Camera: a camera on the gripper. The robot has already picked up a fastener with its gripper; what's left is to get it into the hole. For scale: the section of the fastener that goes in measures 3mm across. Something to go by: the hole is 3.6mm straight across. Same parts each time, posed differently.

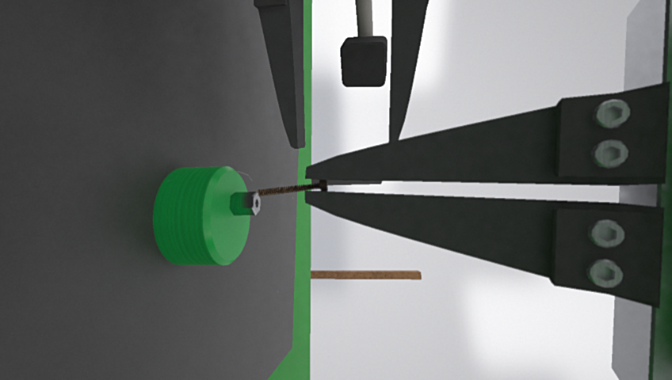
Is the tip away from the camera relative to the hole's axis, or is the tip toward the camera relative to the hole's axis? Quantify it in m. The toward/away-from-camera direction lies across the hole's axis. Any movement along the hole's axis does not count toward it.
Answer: 0.0031 m toward
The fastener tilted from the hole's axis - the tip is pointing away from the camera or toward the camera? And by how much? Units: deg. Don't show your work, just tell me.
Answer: 5 degrees toward
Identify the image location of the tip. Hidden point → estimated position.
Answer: (258, 193)
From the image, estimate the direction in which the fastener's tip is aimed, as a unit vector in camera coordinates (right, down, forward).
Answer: [-0.99, 0.12, -0.01]

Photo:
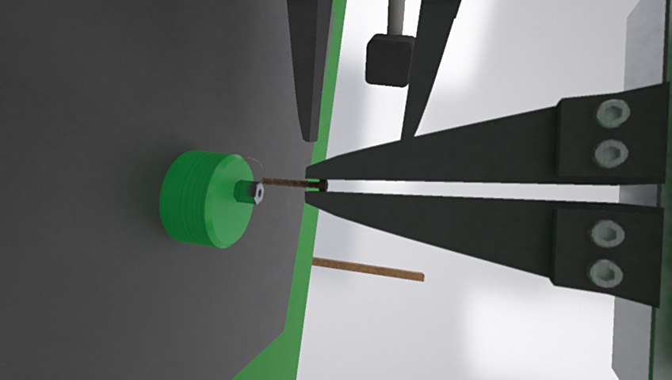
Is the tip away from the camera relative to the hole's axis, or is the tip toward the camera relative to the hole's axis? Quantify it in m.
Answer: 0.0027 m toward
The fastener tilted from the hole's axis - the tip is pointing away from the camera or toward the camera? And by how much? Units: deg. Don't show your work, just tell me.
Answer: 4 degrees away
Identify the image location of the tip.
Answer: (262, 180)
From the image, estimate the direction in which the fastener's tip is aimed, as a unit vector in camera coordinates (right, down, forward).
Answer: [-0.98, -0.08, 0.20]

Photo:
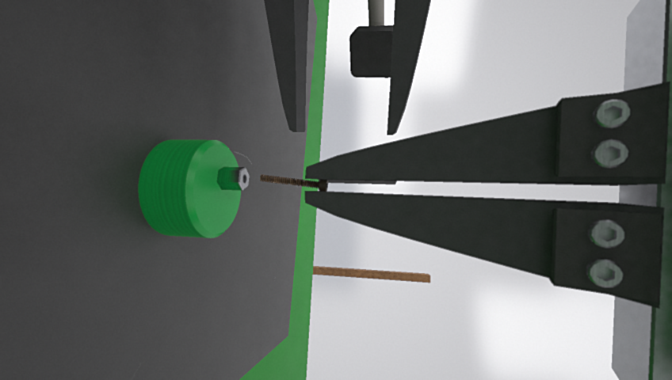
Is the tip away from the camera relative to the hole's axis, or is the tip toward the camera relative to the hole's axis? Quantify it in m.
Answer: 0.0008 m away
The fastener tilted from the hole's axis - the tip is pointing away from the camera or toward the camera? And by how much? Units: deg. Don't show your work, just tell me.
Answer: 0 degrees
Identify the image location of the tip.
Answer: (261, 177)
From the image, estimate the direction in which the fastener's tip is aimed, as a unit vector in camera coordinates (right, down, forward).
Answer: [-0.98, -0.12, 0.13]

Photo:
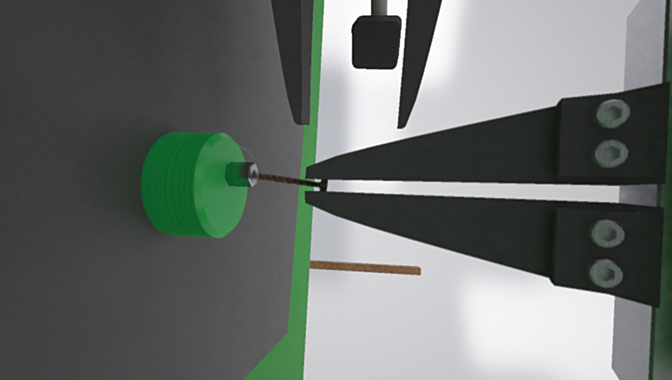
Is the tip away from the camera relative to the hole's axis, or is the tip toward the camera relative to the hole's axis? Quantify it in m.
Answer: 0.0033 m away
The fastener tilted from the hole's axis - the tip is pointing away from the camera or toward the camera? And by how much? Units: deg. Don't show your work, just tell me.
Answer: 8 degrees toward
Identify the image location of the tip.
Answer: (258, 176)
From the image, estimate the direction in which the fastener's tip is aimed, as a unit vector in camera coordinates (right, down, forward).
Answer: [-0.99, -0.14, -0.04]
